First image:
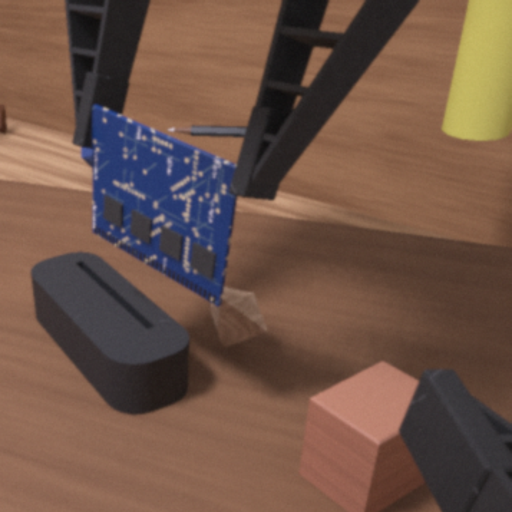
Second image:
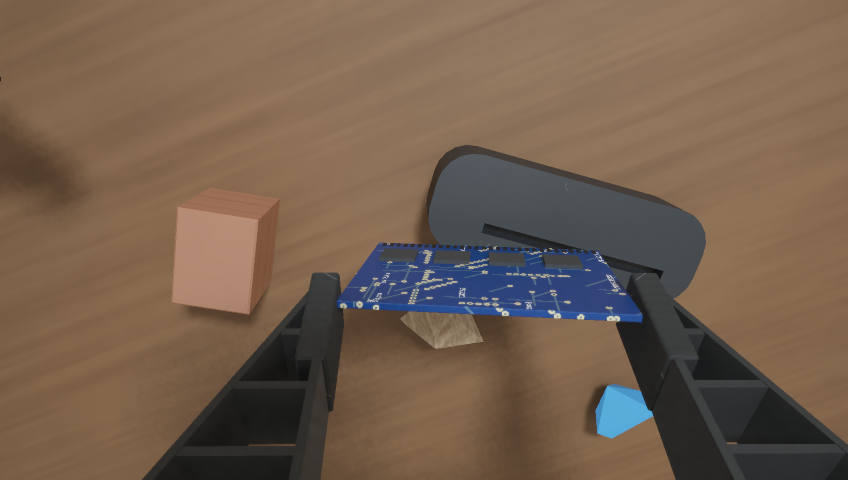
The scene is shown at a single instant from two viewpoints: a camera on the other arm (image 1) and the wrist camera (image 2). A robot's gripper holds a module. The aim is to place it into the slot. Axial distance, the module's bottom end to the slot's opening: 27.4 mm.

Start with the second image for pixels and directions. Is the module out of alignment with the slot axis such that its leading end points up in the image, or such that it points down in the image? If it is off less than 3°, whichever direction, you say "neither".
neither
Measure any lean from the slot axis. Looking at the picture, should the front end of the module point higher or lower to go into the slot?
higher
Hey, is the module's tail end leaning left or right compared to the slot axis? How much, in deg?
left, 7°
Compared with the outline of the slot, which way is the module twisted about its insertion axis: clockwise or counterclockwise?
It's twisted counterclockwise.
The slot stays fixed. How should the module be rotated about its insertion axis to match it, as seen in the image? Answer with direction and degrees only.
clockwise 15 degrees
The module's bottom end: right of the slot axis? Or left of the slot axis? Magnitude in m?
left, 0.033 m
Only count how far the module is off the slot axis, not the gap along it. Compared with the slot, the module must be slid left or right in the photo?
Right
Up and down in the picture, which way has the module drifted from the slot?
Up
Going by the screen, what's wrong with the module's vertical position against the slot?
It's high
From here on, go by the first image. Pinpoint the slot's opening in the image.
[111, 292]
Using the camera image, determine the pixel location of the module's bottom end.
[152, 266]
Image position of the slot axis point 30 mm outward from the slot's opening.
[108, 225]
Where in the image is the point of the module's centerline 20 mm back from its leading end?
[155, 217]
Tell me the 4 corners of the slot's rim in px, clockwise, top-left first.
[75, 262], [82, 261], [154, 326], [146, 329]
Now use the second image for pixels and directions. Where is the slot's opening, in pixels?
[573, 252]
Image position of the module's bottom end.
[486, 248]
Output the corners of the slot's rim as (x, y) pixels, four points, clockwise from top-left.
[484, 223], [663, 271], [659, 280], [481, 232]
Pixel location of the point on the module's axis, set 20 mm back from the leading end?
[486, 269]
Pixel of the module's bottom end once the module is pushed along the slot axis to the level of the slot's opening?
[476, 224]
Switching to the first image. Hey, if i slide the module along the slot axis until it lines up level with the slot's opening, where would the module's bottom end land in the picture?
[153, 331]
